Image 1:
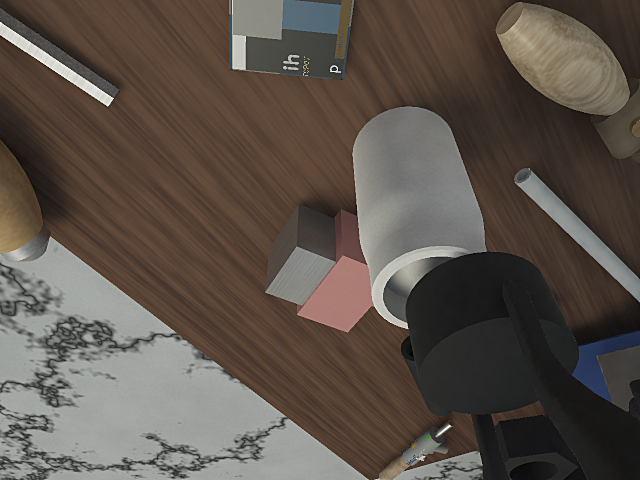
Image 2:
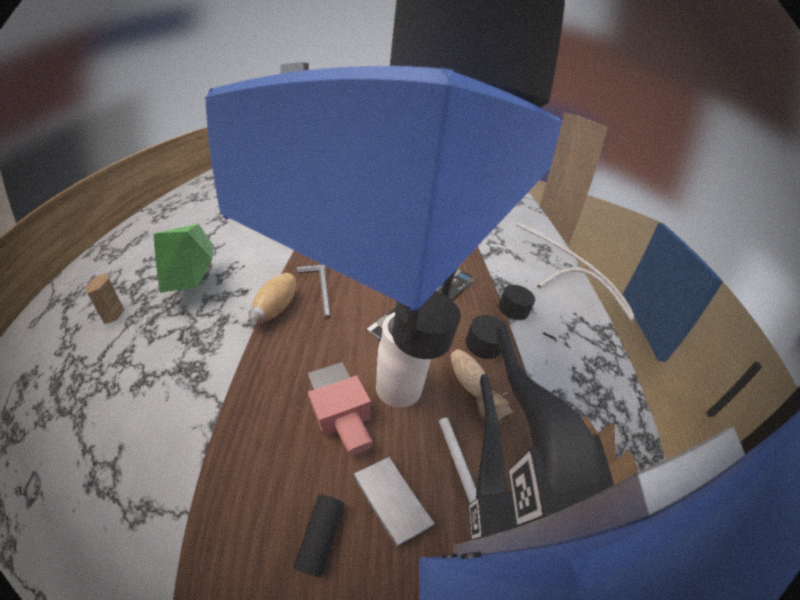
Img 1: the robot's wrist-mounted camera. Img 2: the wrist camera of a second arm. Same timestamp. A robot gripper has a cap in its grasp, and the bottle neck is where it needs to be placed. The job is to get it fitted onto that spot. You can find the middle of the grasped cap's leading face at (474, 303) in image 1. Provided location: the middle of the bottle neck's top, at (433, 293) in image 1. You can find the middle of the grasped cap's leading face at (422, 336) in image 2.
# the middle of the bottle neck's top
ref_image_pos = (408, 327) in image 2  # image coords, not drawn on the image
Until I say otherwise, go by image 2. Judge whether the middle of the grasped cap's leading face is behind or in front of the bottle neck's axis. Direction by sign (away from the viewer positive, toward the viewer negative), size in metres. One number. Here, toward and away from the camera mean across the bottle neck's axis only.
-0.006
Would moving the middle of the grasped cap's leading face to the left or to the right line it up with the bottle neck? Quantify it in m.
left, 0.008 m
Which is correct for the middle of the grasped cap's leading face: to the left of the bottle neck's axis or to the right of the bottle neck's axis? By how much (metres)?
right, 0.008 m
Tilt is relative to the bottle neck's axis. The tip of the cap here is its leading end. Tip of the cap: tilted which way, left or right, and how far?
2° to the left
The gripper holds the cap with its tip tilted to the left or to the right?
The tip is tilted to the left.
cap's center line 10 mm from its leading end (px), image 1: (485, 335)
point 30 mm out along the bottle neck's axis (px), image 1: (457, 406)
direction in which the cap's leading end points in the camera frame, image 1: [-0.03, -0.64, 0.77]
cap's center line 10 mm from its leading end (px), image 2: (425, 323)
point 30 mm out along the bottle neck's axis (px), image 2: (415, 284)
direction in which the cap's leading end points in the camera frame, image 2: [-0.13, 0.77, 0.63]
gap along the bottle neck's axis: 0.001 m
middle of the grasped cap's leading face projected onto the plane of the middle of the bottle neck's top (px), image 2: (421, 337)
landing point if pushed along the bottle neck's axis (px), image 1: (473, 300)
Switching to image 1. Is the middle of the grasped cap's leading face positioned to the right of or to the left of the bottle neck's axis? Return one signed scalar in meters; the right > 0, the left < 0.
+0.009
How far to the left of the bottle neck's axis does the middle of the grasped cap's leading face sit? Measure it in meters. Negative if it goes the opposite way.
-0.009
